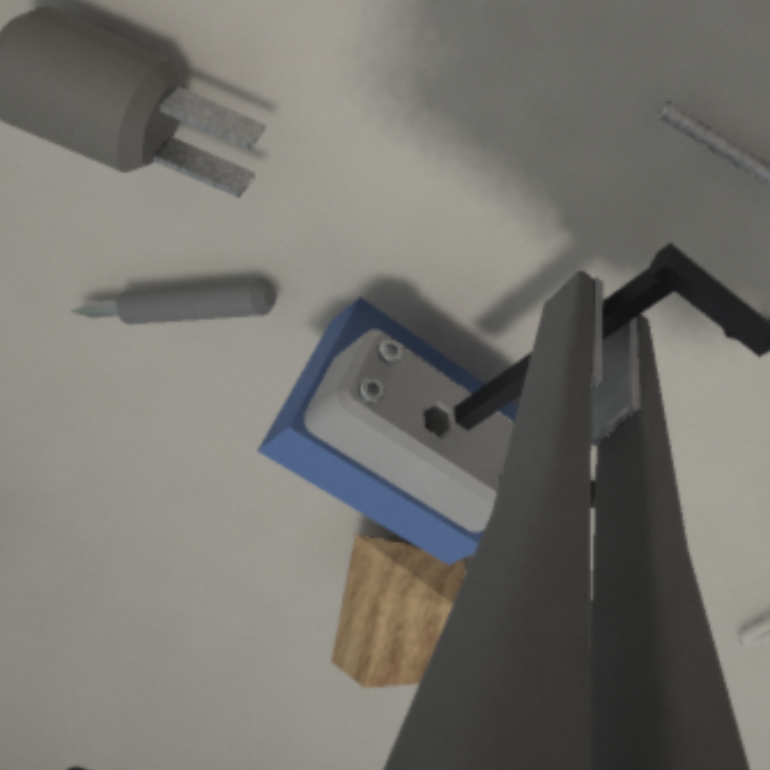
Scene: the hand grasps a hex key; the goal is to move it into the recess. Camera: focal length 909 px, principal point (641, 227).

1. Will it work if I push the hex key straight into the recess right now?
Not yet. Shift the hex key 2 mm up in the image and 3 mm toward the camera. Then push it straight in.
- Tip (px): (464, 416)
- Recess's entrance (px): (438, 419)
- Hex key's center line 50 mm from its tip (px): (624, 305)
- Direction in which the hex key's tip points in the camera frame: [-0.66, 0.50, 0.55]
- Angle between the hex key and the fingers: 75°
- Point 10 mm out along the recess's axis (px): (467, 400)
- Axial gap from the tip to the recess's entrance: 3 mm
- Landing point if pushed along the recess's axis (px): (455, 422)
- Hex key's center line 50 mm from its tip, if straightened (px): (633, 309)
